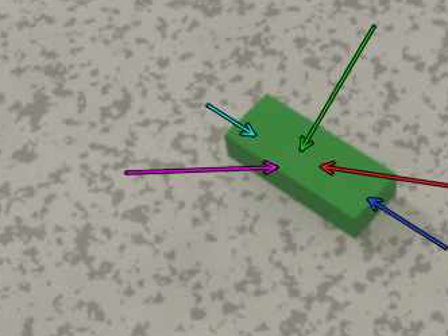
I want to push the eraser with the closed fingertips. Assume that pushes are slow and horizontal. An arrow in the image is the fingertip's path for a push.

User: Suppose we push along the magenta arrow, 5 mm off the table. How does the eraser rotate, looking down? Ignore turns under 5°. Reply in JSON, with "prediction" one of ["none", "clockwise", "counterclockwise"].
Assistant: {"prediction": "clockwise"}
